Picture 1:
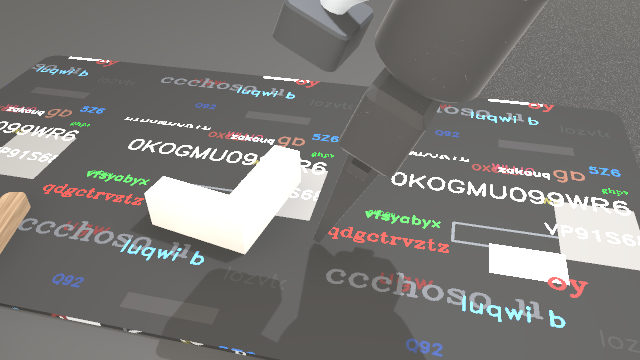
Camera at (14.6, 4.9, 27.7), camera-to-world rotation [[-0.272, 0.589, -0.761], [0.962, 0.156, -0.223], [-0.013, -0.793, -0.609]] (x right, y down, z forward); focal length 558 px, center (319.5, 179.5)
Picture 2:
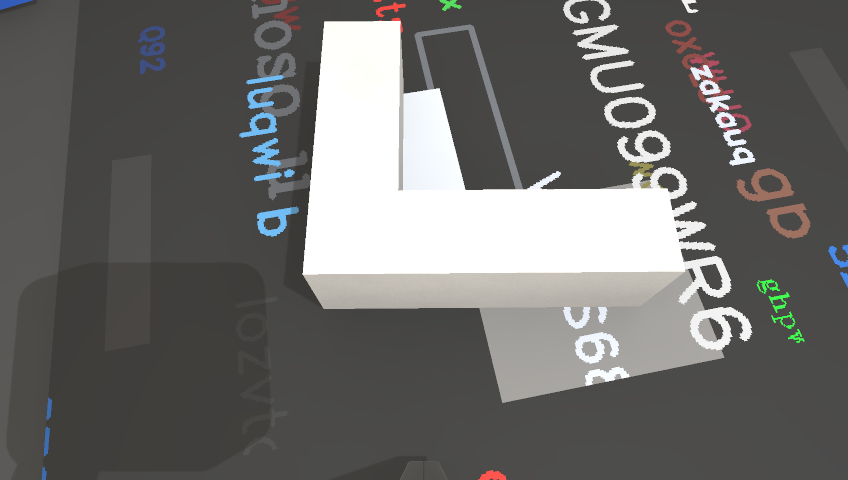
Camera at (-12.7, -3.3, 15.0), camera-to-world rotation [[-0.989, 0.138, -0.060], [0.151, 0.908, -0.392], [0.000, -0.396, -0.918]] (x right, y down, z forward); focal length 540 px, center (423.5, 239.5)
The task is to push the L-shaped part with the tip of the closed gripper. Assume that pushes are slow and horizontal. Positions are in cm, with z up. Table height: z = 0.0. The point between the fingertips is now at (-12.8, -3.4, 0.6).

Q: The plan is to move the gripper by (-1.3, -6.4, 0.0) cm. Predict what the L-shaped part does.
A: It slides along with almost no turn.
